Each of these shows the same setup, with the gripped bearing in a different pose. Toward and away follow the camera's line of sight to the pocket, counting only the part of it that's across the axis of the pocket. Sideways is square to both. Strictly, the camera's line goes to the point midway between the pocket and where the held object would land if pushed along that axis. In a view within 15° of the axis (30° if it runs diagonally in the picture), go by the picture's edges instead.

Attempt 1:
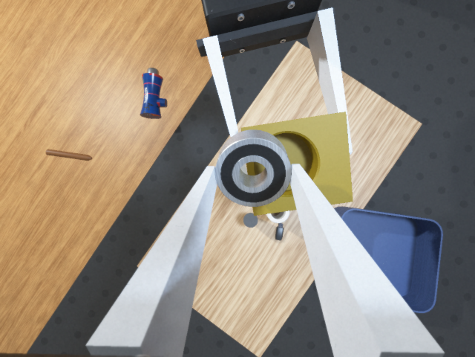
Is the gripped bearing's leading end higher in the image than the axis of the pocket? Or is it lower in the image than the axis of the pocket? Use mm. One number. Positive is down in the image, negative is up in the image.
-2.4
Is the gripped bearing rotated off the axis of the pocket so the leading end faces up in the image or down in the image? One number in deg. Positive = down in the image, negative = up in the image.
-18
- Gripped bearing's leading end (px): (252, 163)
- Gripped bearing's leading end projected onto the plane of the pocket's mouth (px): (251, 161)
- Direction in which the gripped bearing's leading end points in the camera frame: [0.05, -0.46, 0.89]

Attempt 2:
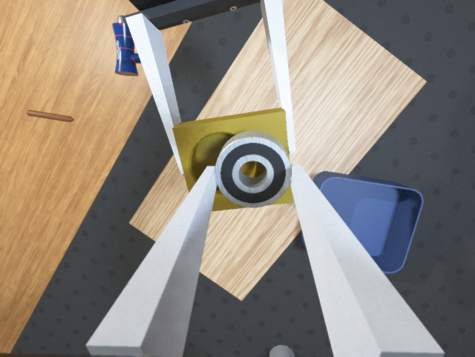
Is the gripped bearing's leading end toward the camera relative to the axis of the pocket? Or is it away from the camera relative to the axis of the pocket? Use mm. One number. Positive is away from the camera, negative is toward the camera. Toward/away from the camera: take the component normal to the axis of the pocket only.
-6.6
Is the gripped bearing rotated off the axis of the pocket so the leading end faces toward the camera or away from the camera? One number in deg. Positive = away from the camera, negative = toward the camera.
0
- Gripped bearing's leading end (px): (252, 165)
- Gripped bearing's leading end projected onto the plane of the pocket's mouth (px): (252, 161)
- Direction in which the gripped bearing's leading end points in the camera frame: [0.05, -0.39, 0.92]

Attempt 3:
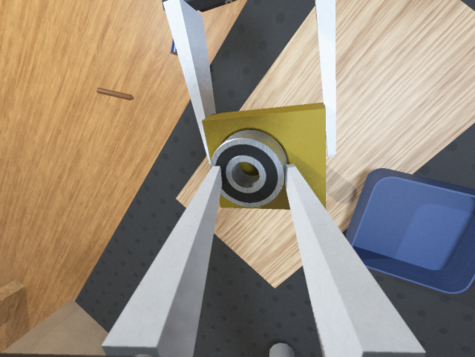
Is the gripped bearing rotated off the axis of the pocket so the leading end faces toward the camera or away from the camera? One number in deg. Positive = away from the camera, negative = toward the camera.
0
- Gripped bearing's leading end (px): (251, 164)
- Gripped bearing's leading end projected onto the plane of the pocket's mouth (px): (251, 164)
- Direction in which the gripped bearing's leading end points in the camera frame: [0.28, -0.45, 0.85]

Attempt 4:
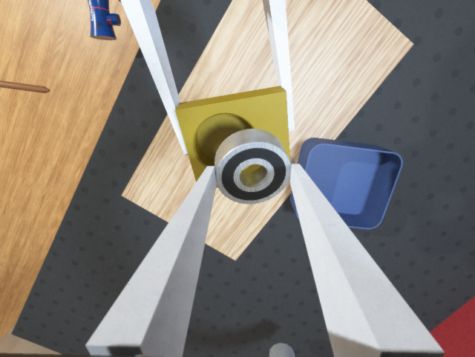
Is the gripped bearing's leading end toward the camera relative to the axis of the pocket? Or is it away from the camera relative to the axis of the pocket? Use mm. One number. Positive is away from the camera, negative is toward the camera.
1.1
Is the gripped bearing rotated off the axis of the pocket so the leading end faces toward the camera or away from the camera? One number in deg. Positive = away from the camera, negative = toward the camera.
-6
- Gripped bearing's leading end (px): (249, 161)
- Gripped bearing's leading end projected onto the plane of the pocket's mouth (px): (247, 146)
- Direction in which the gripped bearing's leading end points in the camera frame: [-0.11, -0.60, 0.79]

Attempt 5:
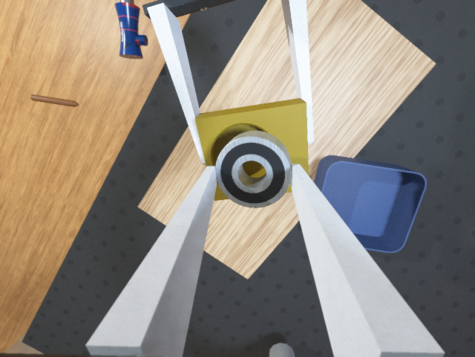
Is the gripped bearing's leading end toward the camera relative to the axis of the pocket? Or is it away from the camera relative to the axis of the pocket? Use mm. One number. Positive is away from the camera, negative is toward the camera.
-0.8
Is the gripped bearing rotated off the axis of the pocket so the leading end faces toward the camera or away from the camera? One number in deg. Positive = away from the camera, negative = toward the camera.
5
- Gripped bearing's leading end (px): (255, 165)
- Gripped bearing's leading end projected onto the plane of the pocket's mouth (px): (255, 155)
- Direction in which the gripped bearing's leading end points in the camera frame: [0.19, -0.38, 0.91]

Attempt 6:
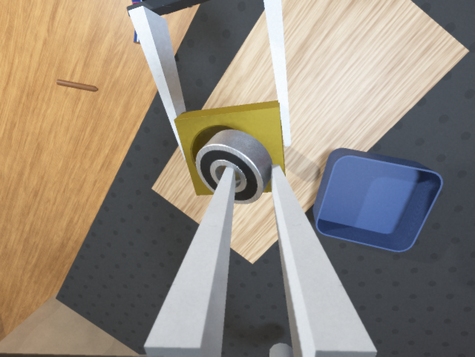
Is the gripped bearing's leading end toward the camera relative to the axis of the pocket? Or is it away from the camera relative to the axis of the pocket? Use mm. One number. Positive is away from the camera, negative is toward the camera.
-13.3
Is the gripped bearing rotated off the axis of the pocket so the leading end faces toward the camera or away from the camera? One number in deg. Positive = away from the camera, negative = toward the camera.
-17
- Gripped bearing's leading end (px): (239, 161)
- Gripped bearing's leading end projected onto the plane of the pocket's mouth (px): (244, 146)
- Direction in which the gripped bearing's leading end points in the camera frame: [0.44, -0.62, 0.65]

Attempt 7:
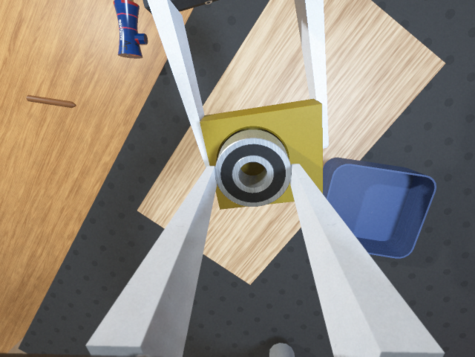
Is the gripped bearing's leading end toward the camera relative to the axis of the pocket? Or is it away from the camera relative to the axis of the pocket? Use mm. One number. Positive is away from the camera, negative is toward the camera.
0.0
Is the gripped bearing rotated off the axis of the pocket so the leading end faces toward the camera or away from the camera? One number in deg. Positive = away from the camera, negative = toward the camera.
0
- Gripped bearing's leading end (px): (252, 163)
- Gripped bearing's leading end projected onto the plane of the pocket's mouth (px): (252, 161)
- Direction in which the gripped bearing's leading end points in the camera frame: [0.05, -0.46, 0.89]

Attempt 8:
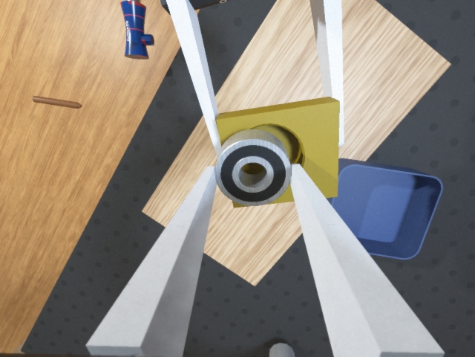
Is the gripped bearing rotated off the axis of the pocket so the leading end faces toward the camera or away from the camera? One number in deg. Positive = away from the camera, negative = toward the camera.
-3
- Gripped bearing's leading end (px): (252, 163)
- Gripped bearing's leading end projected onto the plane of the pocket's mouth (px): (252, 160)
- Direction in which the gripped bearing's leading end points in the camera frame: [0.05, -0.50, 0.86]
